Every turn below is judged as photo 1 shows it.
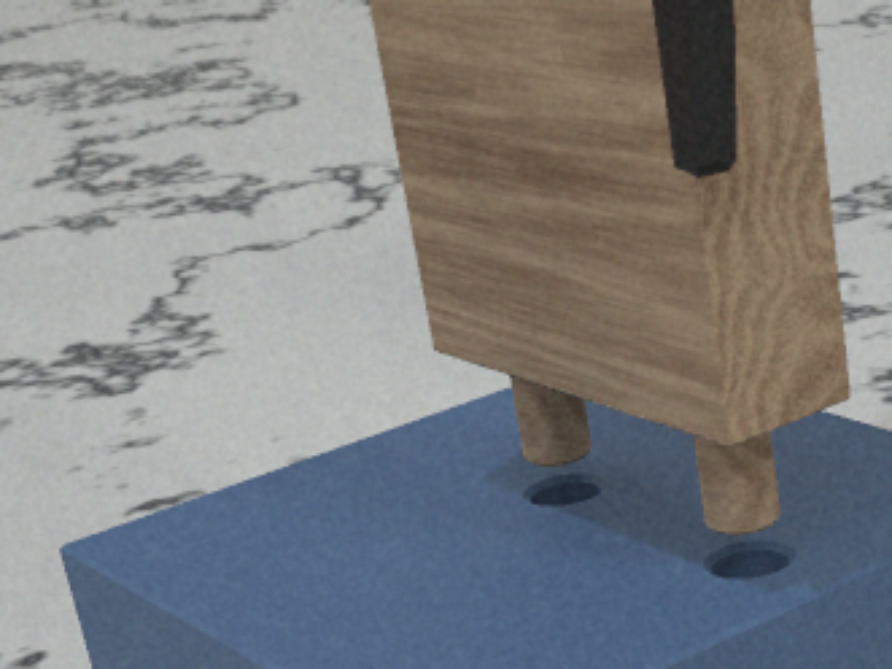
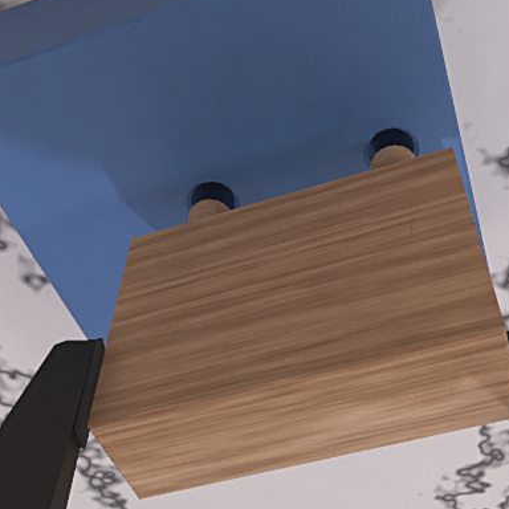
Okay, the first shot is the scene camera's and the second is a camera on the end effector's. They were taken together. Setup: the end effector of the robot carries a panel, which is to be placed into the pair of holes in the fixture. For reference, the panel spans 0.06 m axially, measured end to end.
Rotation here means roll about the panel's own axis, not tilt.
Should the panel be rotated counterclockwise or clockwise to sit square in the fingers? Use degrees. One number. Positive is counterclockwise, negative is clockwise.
-17

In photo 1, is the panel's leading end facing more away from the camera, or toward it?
away
